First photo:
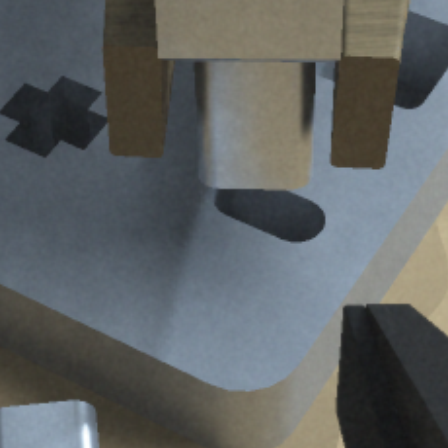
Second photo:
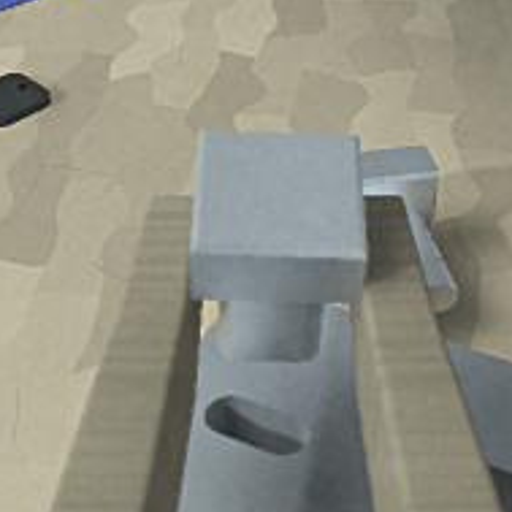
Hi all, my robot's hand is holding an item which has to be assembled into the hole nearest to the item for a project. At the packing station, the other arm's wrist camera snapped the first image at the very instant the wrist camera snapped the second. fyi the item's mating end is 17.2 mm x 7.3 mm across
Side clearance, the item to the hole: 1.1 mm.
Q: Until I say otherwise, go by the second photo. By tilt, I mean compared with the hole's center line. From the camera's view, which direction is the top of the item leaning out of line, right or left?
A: Right
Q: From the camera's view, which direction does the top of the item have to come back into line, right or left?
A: Left
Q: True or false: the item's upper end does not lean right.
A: false
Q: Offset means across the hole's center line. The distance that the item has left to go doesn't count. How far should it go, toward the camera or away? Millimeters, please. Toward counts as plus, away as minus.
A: +6 mm
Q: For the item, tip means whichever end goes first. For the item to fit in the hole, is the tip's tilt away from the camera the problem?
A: Yes
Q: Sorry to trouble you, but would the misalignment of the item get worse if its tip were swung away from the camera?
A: Yes
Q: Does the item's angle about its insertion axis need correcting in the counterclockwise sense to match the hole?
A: No.
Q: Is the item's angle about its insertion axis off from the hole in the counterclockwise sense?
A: Yes.
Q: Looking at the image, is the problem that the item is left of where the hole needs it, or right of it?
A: It's right of it.
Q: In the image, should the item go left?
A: Yes
